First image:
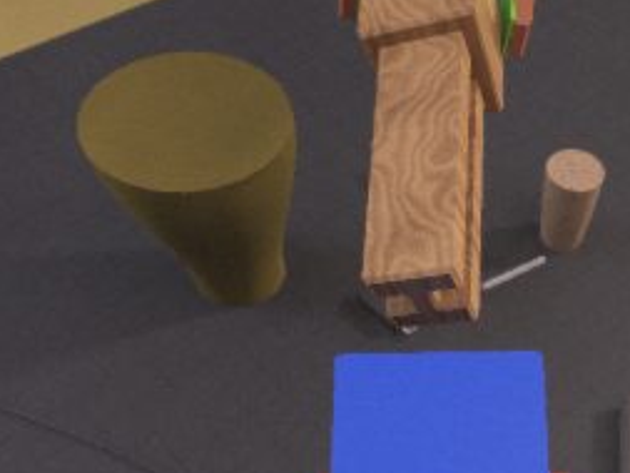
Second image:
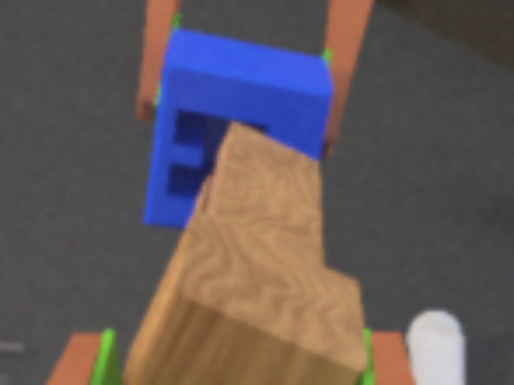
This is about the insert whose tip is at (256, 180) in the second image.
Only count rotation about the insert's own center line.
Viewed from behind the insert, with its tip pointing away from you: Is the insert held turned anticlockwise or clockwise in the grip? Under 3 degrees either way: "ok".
Clockwise
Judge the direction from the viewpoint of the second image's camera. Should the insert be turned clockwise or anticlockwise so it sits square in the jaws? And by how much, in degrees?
Anticlockwise, 26.5 degrees
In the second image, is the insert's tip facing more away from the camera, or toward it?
Away
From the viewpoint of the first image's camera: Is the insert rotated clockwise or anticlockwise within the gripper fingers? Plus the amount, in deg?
Anticlockwise, 26.5 degrees
